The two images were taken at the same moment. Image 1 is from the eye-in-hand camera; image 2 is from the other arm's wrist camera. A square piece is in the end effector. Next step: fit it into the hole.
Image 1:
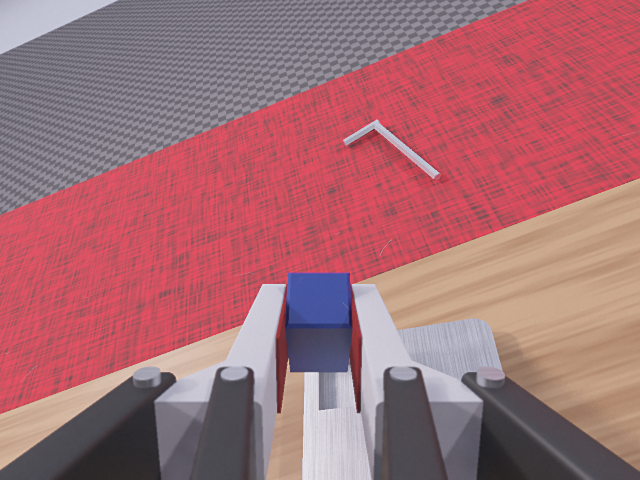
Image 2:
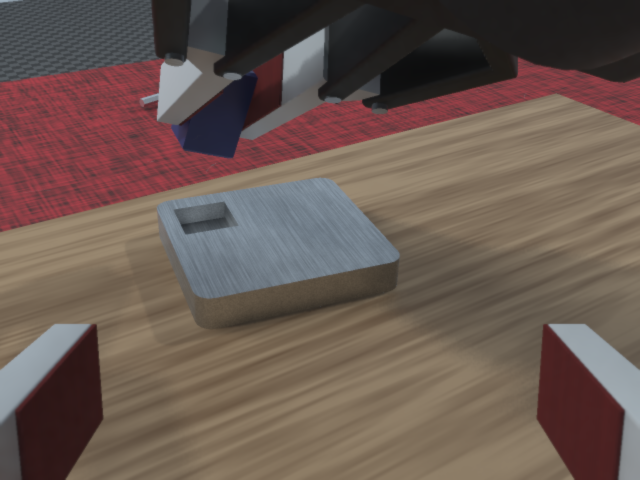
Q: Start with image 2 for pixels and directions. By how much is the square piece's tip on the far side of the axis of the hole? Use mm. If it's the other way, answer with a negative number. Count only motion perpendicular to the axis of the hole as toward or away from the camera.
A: 0
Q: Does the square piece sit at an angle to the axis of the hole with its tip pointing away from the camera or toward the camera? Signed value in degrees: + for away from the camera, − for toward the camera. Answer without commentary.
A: -4
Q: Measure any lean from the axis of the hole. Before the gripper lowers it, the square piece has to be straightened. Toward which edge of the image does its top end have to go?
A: Left
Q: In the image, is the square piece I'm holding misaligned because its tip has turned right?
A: No
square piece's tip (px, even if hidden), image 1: (318, 347)
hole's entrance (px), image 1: (343, 381)
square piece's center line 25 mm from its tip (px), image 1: (318, 305)
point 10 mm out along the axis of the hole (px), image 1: (334, 369)
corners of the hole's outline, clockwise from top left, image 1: (318, 360), (366, 353), (370, 404), (318, 410)
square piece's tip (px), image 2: (201, 145)
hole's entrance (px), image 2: (205, 217)
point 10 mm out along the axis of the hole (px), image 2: (204, 191)
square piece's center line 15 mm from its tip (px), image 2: (213, 102)
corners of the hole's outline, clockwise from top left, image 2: (173, 209), (224, 201), (238, 225), (185, 234)
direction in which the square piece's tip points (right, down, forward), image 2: [-0.33, 0.86, 0.39]
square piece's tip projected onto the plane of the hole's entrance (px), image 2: (205, 217)
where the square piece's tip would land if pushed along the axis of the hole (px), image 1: (343, 380)
